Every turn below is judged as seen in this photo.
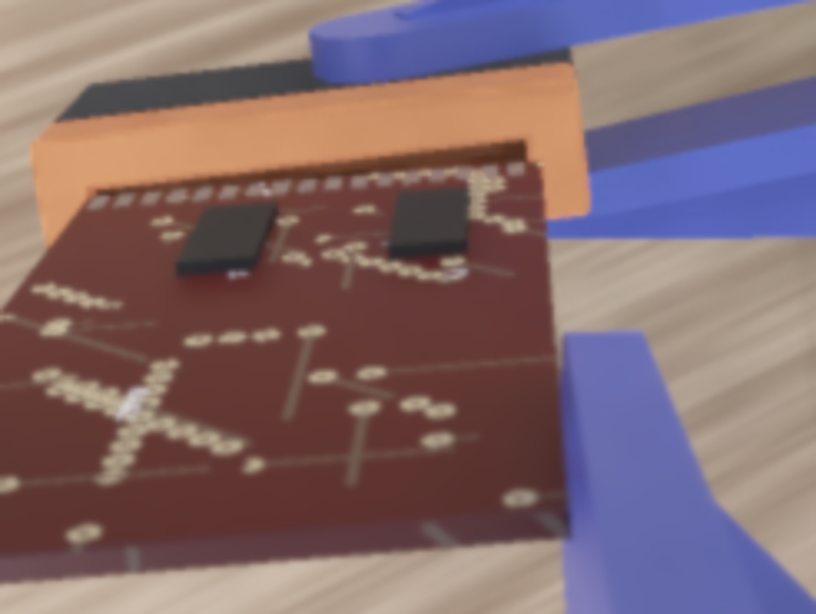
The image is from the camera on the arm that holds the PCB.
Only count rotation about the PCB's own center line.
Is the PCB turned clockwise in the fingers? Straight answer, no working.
No
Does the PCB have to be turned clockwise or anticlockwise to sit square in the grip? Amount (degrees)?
Clockwise, 5 deg
